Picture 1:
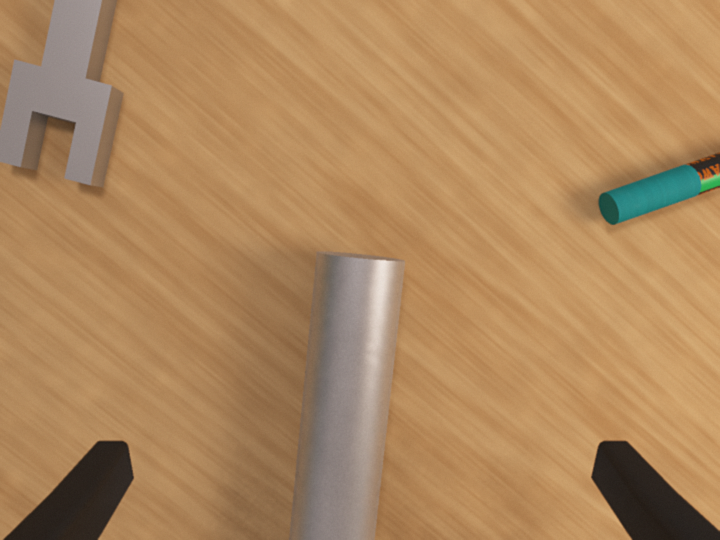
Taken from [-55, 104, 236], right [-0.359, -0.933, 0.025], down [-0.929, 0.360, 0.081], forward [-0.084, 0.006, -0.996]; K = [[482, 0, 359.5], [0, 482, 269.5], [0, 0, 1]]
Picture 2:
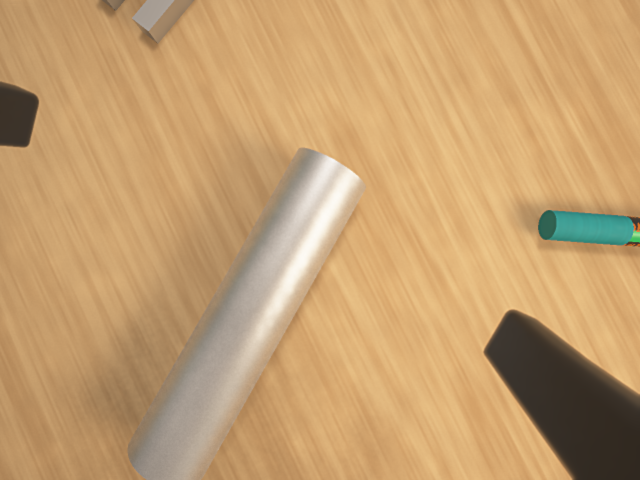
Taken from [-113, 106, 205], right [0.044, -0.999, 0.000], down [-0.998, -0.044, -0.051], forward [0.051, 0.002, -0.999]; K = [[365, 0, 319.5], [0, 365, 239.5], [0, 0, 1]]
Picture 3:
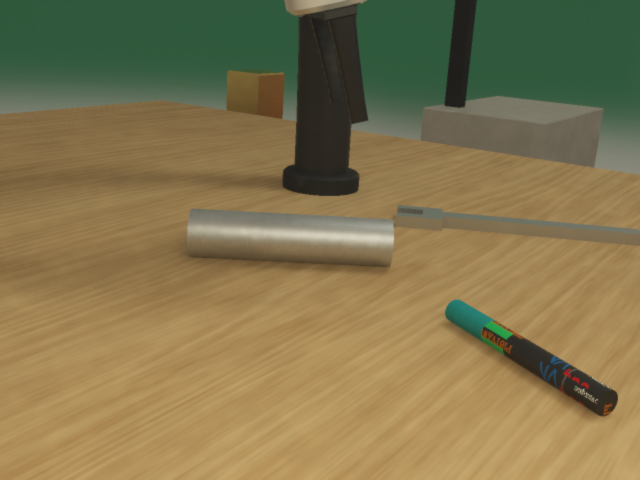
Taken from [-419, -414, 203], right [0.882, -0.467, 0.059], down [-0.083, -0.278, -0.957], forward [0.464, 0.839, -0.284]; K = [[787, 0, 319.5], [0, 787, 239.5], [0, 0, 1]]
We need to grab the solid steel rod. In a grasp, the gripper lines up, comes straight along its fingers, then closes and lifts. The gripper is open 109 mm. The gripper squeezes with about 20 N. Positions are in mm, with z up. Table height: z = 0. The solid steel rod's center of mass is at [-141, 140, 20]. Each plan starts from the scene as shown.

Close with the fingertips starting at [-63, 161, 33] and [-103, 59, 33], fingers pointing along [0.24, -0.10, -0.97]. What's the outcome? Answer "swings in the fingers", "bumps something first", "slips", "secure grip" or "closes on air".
slips

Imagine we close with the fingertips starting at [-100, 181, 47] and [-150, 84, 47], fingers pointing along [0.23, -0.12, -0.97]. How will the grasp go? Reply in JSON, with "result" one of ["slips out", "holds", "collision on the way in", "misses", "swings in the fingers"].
{"result": "misses"}
